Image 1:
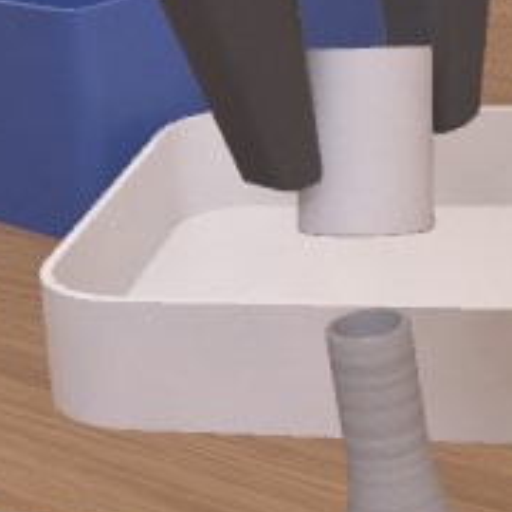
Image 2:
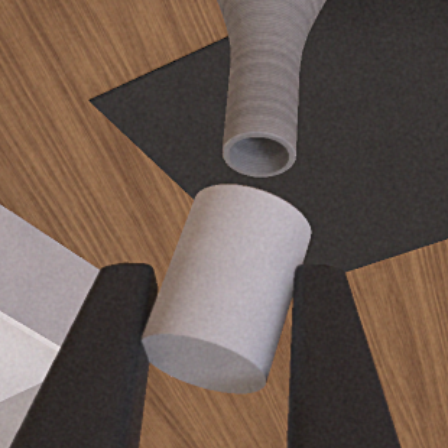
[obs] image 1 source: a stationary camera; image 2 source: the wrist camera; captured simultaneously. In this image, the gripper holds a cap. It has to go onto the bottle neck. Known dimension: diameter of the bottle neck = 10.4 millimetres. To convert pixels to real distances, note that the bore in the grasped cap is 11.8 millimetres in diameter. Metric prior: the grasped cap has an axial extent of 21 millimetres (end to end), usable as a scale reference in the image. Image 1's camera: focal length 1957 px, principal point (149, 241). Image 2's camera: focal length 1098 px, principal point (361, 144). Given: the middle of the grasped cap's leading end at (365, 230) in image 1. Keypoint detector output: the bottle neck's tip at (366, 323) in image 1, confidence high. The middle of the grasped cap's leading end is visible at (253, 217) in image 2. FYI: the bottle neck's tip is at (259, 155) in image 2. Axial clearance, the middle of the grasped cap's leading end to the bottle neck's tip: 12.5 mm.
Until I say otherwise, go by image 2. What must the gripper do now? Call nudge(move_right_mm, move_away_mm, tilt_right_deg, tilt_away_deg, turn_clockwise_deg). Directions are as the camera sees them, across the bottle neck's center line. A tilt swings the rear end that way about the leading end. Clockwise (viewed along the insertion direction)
nudge(0.2, 2.8, 13, -6, 0)
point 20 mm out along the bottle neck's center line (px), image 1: (341, 167)
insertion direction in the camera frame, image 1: [0.18, 0.94, 0.29]
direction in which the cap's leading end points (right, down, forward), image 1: [0.03, 0.99, 0.10]
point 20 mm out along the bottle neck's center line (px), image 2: (250, 276)
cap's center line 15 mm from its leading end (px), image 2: (218, 317)
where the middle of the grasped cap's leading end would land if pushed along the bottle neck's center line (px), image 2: (258, 143)
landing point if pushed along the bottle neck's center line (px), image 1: (381, 328)
